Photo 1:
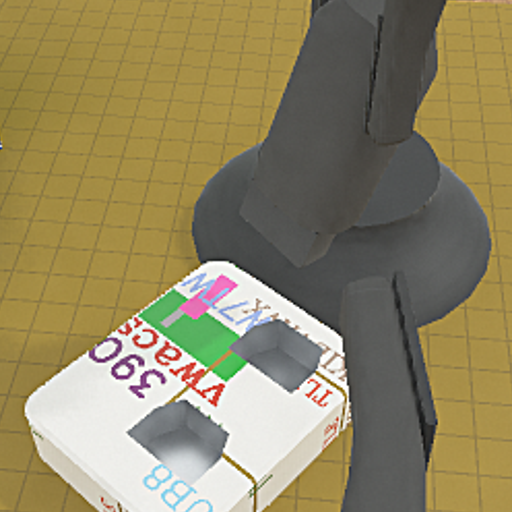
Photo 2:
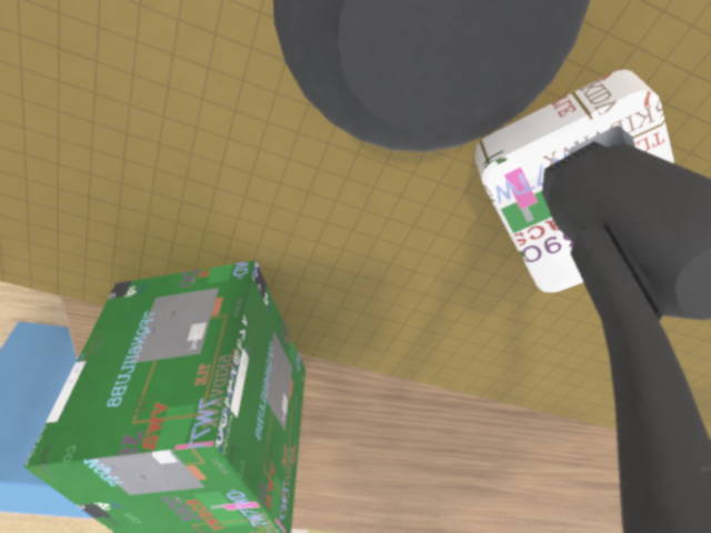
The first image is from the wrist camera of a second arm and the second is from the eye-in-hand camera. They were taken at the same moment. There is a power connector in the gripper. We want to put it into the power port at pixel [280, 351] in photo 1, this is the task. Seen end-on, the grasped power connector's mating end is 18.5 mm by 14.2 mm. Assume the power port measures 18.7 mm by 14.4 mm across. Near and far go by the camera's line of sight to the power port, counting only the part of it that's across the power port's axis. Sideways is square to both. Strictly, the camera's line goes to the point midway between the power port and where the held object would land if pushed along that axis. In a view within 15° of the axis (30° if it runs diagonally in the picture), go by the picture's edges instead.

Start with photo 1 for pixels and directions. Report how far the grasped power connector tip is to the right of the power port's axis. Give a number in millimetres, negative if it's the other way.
0
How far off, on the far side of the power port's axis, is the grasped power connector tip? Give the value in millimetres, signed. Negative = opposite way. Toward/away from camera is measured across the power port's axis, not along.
+16
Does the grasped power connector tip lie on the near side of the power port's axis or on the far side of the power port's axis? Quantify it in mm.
16 mm to the far side
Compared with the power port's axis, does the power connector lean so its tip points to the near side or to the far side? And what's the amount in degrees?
2° to the near side
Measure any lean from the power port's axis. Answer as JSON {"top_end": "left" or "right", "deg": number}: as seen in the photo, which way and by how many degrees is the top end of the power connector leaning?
{"top_end": "right", "deg": 16}
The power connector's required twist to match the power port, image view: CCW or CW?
CCW
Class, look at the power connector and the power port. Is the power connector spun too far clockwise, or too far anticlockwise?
clockwise
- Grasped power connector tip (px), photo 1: (290,230)
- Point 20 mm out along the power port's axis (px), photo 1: (284,289)
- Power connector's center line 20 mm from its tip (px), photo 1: (323,158)
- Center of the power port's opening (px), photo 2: (599,155)
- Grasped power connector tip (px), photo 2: (577,178)
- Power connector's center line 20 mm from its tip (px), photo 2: (620,206)
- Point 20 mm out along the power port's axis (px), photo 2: (627,195)
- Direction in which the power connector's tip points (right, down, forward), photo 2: [-0.07, -0.45, 0.89]
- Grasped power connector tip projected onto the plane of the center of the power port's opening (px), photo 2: (552,136)
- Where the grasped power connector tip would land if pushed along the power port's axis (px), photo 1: (285,297)
